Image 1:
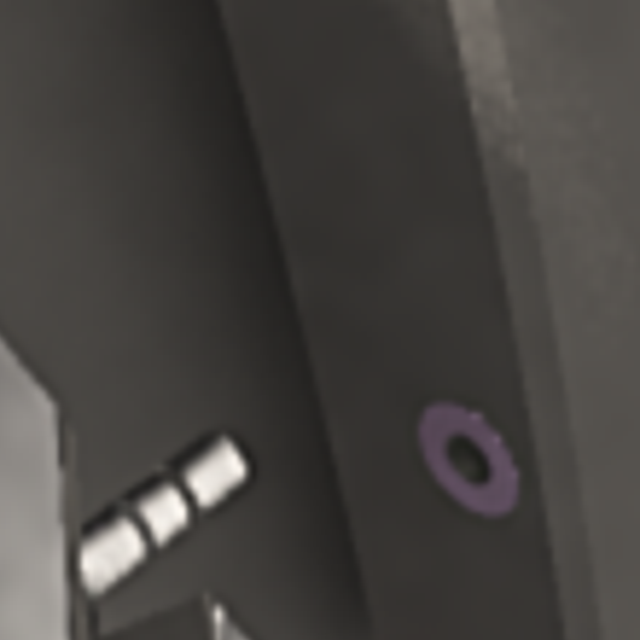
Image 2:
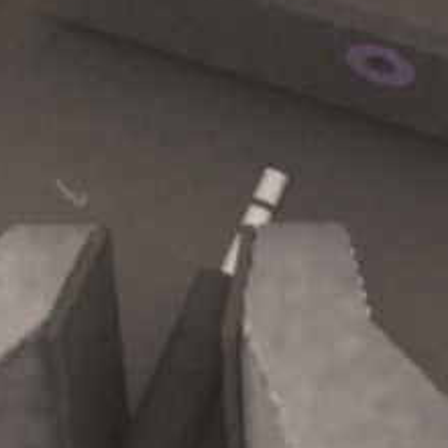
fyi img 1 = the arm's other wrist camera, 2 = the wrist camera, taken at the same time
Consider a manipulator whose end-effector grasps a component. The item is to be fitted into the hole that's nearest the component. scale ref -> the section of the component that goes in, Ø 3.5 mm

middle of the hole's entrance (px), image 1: [468, 459]
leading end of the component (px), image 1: [226, 455]
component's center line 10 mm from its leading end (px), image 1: [103, 549]
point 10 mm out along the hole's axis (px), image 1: [355, 548]
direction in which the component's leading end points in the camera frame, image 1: [0.73, -0.53, 0.43]
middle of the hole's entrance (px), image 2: [380, 65]
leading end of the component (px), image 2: [277, 173]
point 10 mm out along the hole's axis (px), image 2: [349, 146]
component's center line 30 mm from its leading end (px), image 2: [170, 421]
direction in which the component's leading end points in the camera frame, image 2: [0.36, -0.89, 0.29]
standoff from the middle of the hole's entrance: 13.6 mm
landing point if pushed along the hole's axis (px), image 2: [318, 67]
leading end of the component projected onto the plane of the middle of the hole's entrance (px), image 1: [387, 338]

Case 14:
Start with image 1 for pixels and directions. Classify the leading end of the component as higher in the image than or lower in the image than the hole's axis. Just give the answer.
higher

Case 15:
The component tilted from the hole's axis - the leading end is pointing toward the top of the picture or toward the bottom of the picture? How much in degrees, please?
up, 2°

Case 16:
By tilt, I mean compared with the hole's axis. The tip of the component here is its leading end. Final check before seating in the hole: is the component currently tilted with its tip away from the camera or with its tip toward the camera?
It is tilted with its tip 4° away from the camera.
